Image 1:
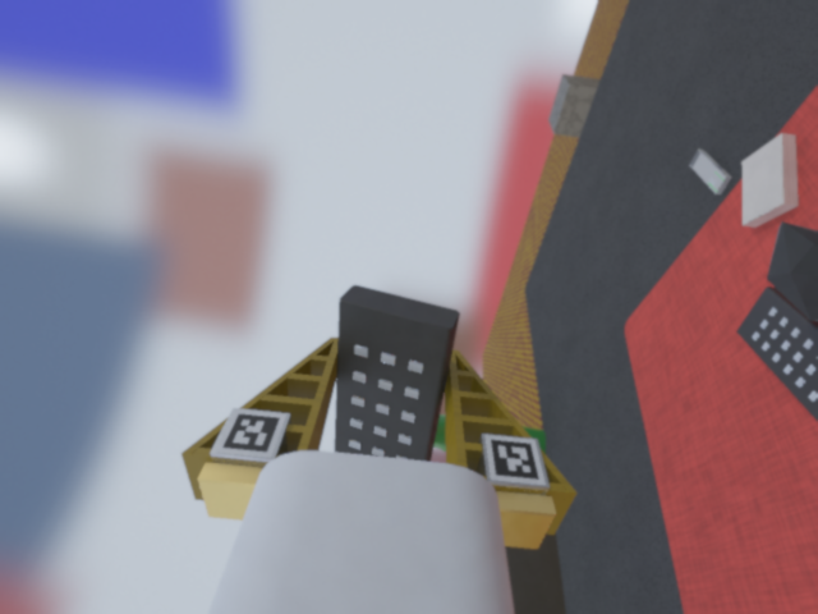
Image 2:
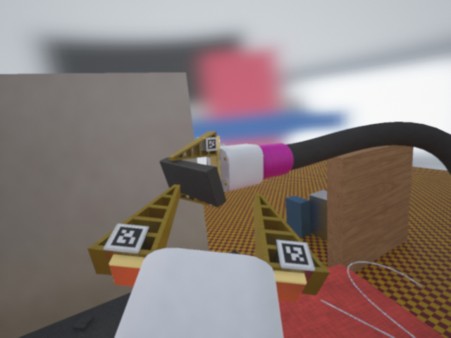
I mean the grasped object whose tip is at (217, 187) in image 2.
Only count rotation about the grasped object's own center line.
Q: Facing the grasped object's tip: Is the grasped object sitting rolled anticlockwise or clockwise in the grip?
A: Anticlockwise
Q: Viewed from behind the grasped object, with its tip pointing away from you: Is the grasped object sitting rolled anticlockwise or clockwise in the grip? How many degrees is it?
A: Clockwise, 16°
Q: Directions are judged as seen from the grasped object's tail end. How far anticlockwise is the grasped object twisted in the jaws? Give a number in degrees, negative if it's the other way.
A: -16
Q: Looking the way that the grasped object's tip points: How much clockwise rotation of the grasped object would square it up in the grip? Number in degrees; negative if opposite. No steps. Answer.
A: -16
